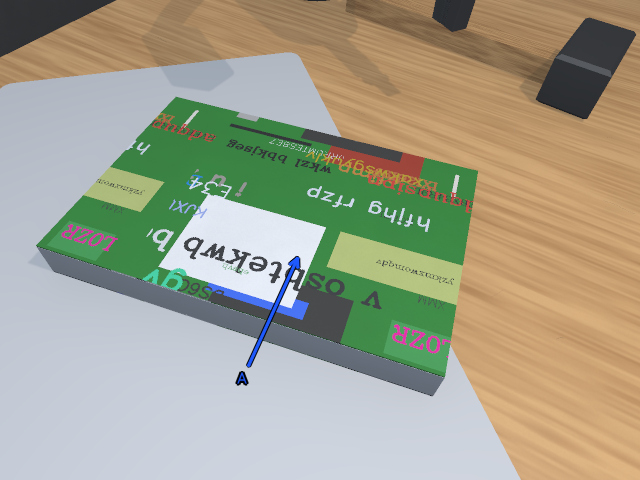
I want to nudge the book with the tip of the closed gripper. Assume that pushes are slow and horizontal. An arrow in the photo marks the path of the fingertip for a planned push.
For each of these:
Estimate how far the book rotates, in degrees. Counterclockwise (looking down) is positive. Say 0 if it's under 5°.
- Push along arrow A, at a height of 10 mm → 10
